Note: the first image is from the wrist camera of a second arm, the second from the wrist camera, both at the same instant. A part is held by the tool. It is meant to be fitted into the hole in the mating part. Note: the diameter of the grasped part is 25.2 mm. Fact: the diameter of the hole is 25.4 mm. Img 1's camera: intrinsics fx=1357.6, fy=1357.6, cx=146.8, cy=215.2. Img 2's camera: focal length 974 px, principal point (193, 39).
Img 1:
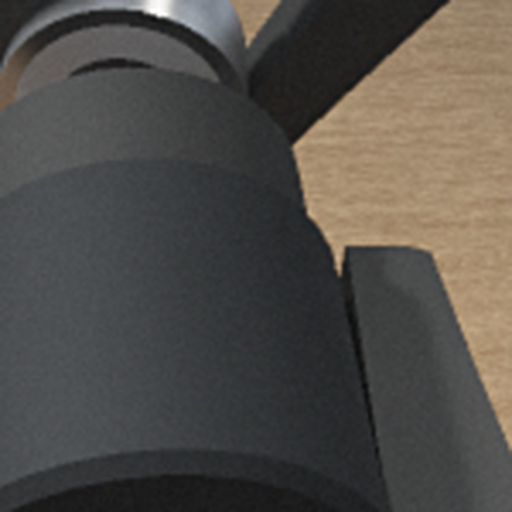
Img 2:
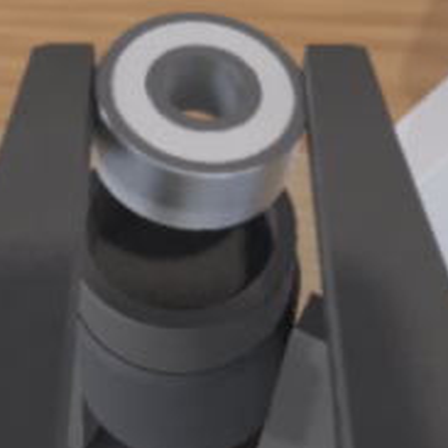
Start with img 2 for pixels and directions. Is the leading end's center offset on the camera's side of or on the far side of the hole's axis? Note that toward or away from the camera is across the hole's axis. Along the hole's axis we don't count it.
Far side

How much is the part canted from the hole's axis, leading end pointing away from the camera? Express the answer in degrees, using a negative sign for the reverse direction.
0

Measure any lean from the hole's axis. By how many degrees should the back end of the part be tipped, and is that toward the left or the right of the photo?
7°, toward the left.
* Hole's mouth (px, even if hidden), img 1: (128, 197)
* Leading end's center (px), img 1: (121, 115)
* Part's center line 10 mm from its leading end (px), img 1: (126, 56)
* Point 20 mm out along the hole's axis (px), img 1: (118, 57)
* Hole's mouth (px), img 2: (181, 223)
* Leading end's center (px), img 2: (192, 142)
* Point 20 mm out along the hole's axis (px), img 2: (180, 131)
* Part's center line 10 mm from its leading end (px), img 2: (203, 90)
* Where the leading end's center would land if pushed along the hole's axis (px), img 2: (191, 206)
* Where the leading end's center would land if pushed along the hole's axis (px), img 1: (128, 219)
